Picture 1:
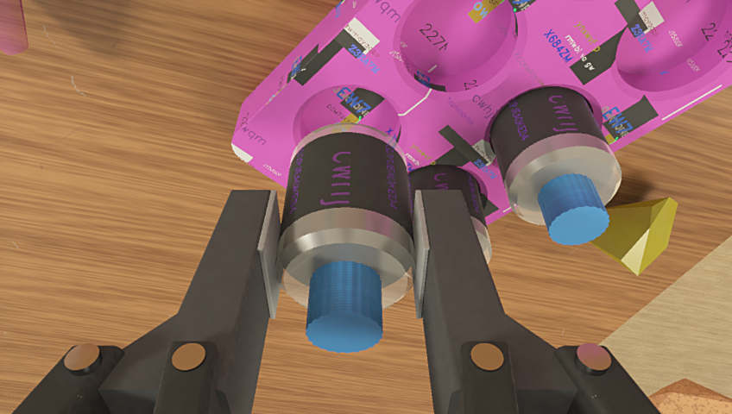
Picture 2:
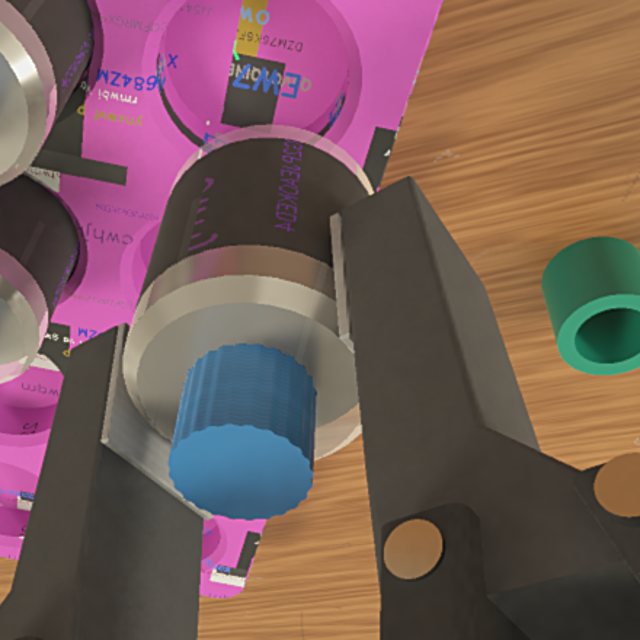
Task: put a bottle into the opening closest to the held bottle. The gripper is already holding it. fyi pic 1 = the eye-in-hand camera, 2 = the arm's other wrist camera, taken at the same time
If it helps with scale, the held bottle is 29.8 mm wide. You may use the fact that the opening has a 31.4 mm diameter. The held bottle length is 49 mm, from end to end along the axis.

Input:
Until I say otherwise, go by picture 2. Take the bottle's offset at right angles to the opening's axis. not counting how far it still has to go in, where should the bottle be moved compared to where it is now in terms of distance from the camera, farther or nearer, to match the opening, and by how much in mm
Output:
nearer, 7 mm
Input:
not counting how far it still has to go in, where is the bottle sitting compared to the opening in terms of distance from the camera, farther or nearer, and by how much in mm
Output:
farther, 7 mm
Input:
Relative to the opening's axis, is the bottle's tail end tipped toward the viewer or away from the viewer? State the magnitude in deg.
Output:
0°
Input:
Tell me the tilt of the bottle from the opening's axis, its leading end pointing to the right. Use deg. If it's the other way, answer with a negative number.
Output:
0
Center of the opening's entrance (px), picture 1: [350, 134]
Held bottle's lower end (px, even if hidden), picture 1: [348, 165]
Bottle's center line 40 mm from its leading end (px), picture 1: [345, 293]
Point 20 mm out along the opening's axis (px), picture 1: [349, 178]
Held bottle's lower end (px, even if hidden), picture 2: [272, 213]
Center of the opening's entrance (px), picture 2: [250, 83]
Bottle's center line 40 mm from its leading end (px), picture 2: [248, 409]
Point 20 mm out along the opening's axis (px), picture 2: [238, 142]
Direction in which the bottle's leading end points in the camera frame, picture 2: [0.11, -0.67, 0.74]
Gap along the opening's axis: 26 mm
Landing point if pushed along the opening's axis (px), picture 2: [282, 131]
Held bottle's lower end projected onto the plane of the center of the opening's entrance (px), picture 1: [350, 108]
